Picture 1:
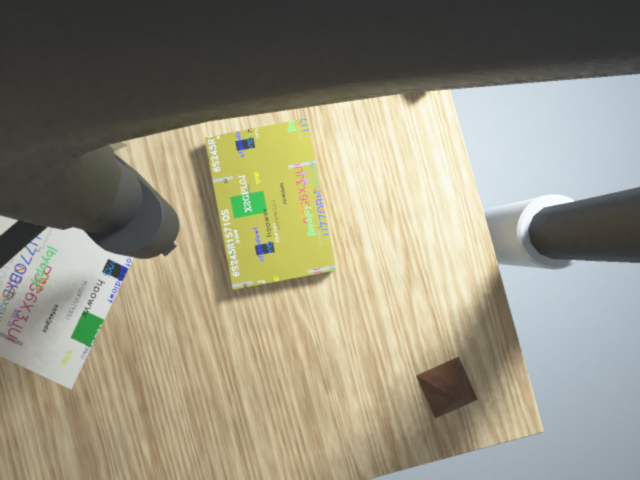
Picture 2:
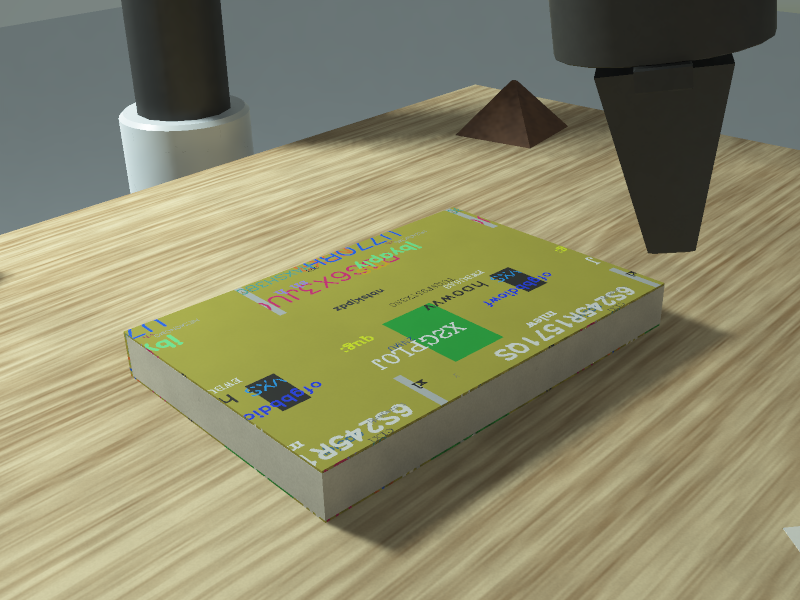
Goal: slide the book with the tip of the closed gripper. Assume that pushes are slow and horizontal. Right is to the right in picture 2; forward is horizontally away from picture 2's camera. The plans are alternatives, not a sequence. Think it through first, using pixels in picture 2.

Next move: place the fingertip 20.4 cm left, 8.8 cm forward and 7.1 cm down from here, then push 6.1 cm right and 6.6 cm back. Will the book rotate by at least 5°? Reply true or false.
Center of mass: [404, 328]
Path: [117, 325] to [238, 410]
Looking along the push, its line passes 8.4 cm right of the center of mass.
Pushing on the right turns it counterclockwise.
Answer: true

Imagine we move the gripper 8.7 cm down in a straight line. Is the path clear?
Path of the gripper's tip: [671, 246] to [644, 477]
Height above the table: 8.1 cm to -0.6 cm
After 8.1 cm, a finger hits the table at [627, 464].
Answer: No.
